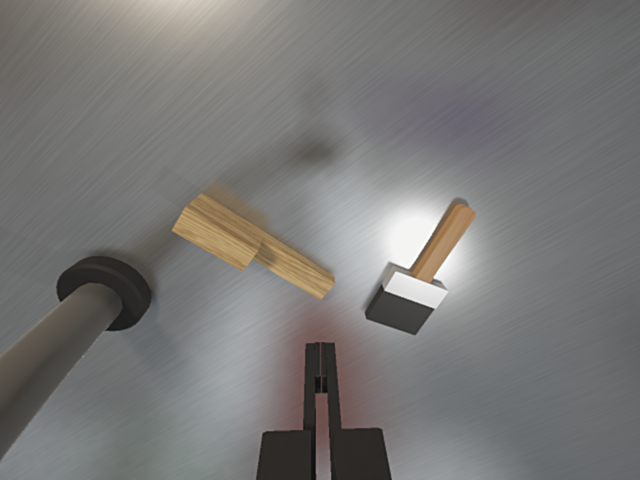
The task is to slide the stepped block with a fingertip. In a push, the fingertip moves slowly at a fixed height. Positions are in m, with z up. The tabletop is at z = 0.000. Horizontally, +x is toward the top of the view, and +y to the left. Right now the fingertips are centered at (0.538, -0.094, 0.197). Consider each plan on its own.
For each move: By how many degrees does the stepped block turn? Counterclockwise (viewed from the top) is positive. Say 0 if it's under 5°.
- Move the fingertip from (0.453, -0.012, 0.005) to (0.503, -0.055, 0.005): 34
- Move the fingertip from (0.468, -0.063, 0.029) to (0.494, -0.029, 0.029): 0
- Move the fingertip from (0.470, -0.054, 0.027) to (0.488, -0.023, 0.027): 0
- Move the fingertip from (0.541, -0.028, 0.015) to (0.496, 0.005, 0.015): 29
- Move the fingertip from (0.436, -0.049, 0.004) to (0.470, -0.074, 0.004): 18
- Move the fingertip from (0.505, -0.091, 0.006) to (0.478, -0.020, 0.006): -25
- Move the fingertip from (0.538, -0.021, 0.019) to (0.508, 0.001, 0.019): 20
